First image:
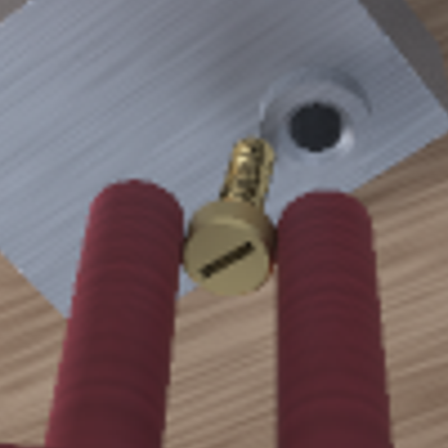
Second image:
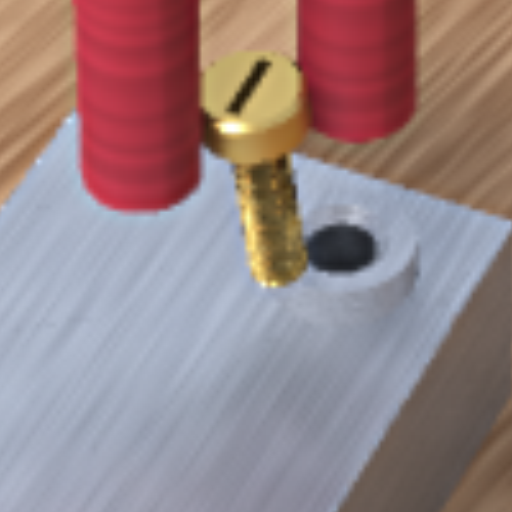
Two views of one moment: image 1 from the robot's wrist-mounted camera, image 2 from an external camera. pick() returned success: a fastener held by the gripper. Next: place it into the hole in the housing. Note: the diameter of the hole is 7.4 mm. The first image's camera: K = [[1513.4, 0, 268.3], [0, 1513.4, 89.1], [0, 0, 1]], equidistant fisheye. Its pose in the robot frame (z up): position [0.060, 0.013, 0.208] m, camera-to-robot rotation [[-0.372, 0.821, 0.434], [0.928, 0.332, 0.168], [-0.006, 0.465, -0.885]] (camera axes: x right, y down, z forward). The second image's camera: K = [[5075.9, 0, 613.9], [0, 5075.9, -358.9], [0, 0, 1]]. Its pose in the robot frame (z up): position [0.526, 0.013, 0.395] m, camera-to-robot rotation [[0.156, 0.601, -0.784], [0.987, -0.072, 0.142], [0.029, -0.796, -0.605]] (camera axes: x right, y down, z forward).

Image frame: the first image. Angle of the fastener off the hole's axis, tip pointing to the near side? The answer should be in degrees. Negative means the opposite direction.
-0.9

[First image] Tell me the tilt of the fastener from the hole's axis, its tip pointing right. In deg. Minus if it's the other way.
6.4

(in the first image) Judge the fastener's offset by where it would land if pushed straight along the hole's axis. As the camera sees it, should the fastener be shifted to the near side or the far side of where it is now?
the near side

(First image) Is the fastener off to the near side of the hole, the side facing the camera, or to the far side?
far
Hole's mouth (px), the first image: (316, 133)
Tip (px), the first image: (253, 155)
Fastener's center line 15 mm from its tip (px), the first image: (238, 213)
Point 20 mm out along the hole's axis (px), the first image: (319, 212)
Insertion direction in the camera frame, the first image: [0.01, -0.47, 0.89]
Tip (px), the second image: (279, 266)
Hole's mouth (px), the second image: (341, 238)
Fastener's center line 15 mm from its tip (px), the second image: (261, 163)
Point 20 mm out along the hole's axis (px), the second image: (340, 94)
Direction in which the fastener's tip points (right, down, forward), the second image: [0.07, 0.77, 0.64]
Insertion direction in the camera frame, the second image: [-0.03, 0.80, 0.60]
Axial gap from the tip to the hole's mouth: 2.0 mm
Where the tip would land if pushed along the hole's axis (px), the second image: (279, 280)
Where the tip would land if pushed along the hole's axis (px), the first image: (254, 148)

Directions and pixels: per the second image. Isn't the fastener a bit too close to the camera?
Yes

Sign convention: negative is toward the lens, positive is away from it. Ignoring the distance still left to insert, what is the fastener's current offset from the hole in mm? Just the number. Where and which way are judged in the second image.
-6.0
